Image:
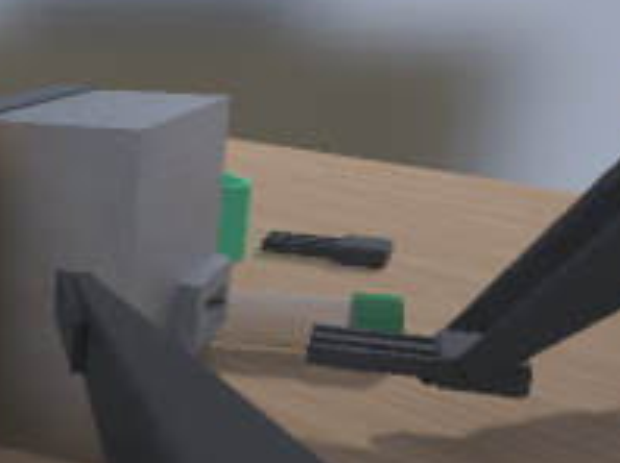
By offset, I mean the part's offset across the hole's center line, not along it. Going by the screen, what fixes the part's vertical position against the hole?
Bring it higher

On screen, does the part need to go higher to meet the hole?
Yes

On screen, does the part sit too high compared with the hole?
No

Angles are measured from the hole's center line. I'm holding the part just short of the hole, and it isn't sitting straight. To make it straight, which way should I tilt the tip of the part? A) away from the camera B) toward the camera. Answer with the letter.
A

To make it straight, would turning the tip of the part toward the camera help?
No

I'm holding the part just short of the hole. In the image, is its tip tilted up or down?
Down
